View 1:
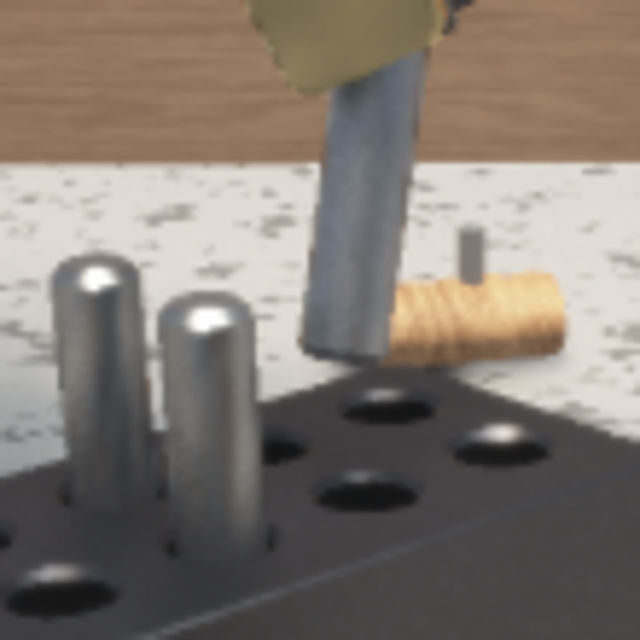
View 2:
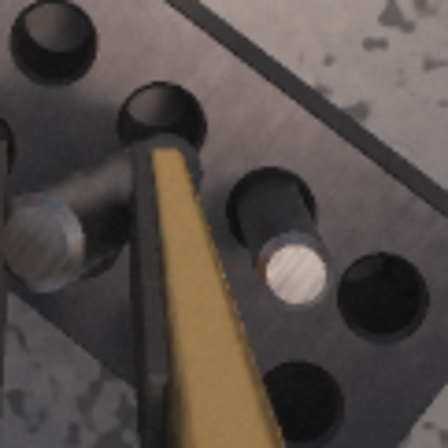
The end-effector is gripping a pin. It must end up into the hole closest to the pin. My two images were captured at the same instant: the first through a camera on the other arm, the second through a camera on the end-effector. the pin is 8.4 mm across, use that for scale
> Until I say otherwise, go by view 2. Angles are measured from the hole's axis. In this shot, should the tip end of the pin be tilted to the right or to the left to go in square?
It should be tilted to the left.
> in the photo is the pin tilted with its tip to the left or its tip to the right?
right
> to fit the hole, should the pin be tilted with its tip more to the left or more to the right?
left
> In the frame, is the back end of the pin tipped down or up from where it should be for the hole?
up
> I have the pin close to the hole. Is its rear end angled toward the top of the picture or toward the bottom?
Top
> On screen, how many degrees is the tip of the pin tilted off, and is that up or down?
6°, down
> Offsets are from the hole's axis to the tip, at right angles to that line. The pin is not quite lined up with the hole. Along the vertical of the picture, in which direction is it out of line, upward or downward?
Downward
